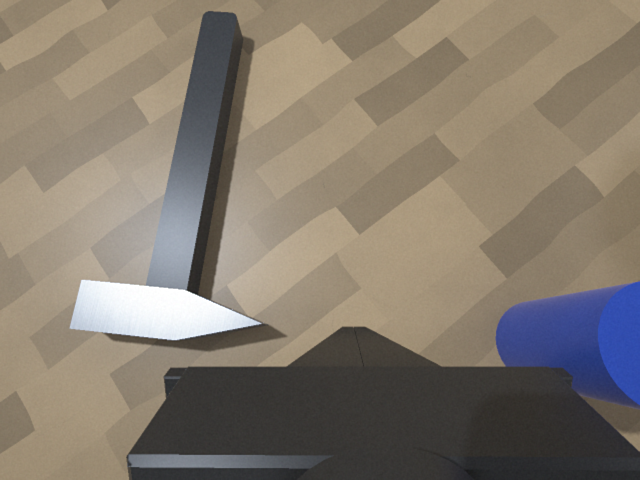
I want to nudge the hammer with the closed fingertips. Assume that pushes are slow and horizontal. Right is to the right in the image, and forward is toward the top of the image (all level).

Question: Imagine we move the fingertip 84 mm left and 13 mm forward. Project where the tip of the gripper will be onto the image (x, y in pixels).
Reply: (164, 302)

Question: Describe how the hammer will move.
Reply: It slides, and turns clockwise by about 15° (seen from above).
